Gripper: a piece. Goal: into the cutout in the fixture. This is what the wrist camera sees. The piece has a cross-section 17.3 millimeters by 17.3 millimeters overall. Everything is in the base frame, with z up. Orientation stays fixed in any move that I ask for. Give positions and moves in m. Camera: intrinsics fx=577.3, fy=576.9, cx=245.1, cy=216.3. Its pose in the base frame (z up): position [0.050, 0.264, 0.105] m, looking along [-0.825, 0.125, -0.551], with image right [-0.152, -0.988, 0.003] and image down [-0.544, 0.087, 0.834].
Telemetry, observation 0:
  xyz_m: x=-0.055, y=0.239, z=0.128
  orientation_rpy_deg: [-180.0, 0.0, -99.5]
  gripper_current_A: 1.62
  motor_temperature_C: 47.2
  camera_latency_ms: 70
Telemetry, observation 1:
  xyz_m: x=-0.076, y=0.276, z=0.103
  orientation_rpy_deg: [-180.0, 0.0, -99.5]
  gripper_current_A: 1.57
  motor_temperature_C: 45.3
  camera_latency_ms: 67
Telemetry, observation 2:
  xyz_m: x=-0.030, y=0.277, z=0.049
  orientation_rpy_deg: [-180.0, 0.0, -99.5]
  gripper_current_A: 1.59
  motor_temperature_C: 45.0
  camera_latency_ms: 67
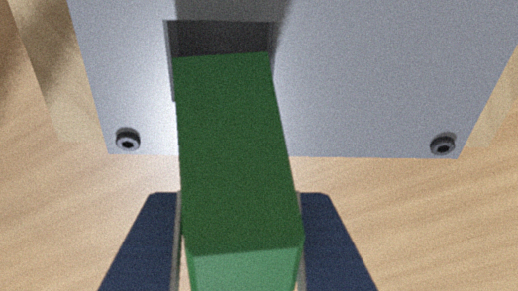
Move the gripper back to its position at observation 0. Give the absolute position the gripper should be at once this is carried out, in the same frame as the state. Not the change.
x=-0.055, y=0.239, z=0.128

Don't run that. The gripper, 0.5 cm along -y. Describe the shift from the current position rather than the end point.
x=0.000, y=-0.005, z=0.000

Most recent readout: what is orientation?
[-180.0, 0.0, -99.5]
